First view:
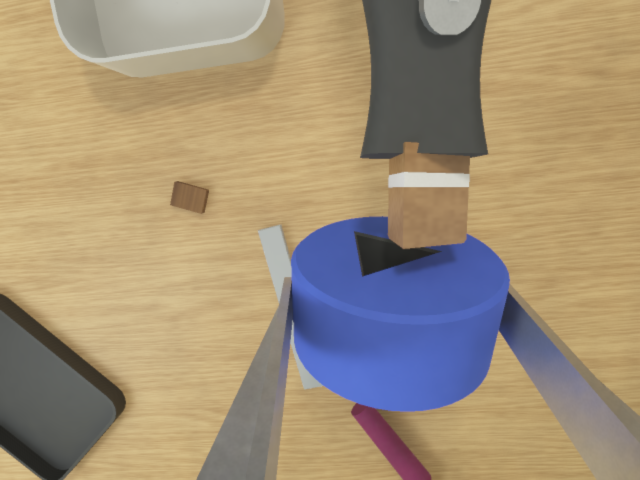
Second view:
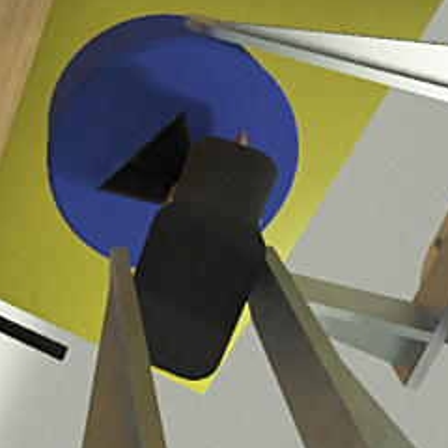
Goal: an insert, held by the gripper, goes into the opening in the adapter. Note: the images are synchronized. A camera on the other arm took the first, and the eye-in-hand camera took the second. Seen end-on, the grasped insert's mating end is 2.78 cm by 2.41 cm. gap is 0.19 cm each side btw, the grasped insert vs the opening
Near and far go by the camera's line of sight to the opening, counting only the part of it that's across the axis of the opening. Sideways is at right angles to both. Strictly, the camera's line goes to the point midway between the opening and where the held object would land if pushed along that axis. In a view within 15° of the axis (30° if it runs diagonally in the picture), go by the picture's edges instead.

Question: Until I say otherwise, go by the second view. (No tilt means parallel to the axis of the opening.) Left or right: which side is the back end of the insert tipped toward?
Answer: Left

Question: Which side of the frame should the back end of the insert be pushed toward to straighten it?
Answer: Right

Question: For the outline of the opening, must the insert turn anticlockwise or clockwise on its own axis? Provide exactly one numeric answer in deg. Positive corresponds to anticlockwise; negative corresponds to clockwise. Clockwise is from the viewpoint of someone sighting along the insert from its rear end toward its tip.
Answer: 0.2

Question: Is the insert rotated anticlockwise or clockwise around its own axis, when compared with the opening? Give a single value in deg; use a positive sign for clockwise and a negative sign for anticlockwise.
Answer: 0.2

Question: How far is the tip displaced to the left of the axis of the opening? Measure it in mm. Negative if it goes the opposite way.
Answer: -17

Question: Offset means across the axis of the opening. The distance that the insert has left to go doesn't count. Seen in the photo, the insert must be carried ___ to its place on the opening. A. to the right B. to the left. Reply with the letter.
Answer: B

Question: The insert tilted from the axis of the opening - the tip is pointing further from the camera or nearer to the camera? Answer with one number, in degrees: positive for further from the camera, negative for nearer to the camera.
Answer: 12.3
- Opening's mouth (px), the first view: [385, 251]
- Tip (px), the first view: [418, 243]
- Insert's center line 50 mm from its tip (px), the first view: [422, 88]
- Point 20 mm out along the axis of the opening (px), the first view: [389, 202]
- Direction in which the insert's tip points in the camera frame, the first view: [0.00, 0.99, 0.12]
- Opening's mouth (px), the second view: [161, 172]
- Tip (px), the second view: [226, 177]
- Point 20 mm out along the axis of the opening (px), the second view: [170, 199]
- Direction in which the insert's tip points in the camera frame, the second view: [0.31, -0.31, 0.90]
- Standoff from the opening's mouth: 12 mm
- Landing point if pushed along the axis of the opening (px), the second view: [218, 163]
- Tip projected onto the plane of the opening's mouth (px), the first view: [414, 272]
